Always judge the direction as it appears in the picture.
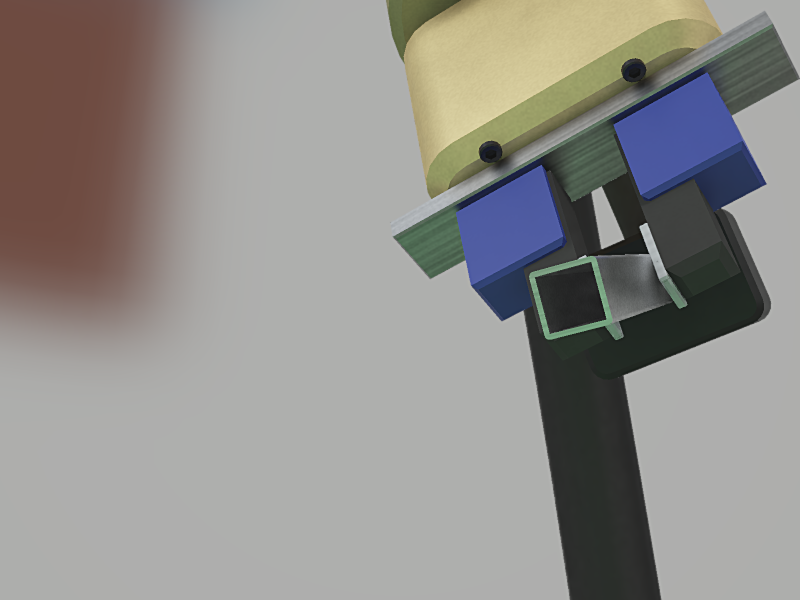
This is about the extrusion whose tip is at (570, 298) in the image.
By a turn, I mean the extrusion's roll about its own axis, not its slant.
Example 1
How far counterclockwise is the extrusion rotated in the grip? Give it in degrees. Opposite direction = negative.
-12
